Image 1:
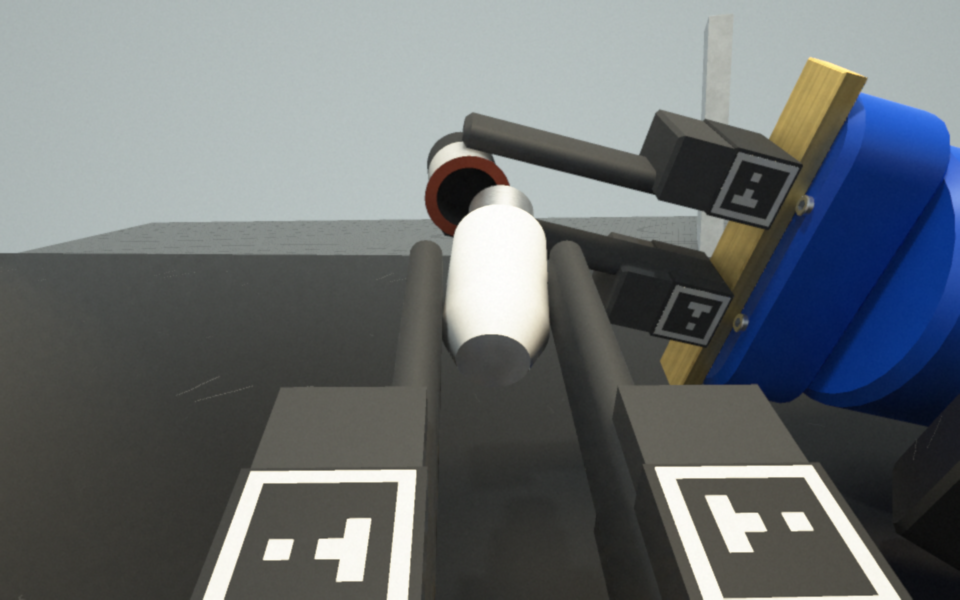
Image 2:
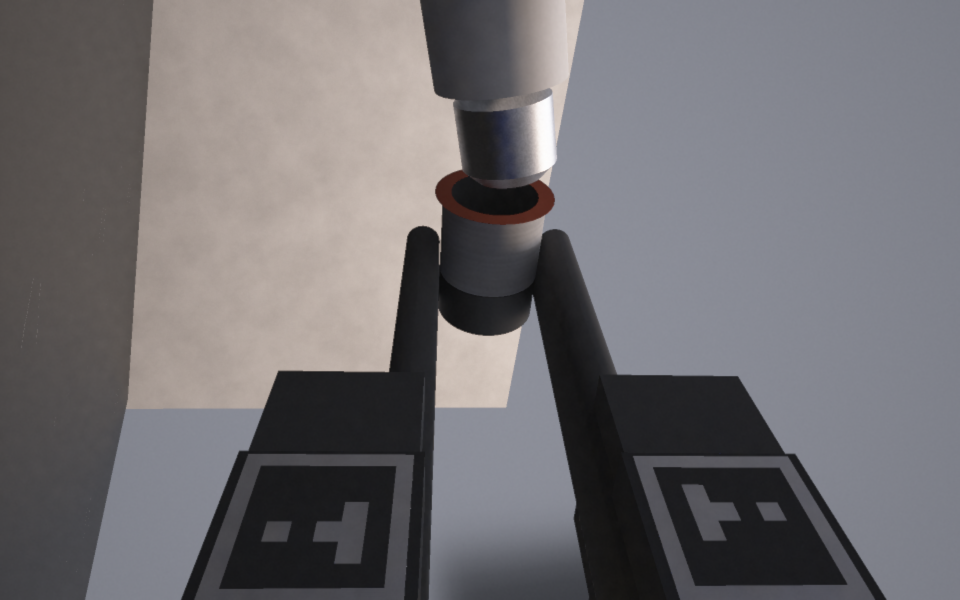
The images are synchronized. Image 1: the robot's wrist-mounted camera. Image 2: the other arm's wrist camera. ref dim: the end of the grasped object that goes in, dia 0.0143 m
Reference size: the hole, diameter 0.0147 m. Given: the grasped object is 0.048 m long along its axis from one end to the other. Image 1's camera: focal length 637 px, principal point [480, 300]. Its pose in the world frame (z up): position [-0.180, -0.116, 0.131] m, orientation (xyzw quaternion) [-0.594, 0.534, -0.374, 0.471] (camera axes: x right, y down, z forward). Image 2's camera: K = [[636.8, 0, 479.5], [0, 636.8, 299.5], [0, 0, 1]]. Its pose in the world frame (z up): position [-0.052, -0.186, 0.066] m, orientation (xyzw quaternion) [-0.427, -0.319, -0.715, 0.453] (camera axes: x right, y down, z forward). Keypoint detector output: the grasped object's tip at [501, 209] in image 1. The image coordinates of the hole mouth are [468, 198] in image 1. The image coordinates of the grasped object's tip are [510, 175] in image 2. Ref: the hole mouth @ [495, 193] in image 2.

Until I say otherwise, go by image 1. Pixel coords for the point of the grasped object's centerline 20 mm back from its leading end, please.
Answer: [498, 262]

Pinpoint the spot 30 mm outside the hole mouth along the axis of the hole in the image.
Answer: [481, 256]

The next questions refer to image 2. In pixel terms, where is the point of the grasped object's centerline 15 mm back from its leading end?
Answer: [500, 74]

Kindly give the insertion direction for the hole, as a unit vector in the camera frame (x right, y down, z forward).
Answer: [-0.07, 0.79, 0.61]

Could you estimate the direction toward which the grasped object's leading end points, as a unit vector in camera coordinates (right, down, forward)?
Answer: [0.12, 0.85, 0.51]

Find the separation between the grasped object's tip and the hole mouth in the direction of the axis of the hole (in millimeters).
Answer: 6.7 mm

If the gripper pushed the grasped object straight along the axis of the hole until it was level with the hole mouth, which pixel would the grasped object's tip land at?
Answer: [506, 214]

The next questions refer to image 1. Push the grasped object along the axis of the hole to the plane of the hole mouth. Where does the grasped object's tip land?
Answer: [497, 198]

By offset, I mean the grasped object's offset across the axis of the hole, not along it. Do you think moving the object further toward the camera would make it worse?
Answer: No

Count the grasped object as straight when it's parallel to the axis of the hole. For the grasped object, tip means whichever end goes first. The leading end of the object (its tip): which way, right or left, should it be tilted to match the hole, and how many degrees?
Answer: Left, 11°

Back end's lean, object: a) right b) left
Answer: b

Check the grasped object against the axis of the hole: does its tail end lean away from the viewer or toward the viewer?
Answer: Away

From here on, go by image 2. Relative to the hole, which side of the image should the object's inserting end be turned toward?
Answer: Left

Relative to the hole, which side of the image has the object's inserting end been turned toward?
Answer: Right
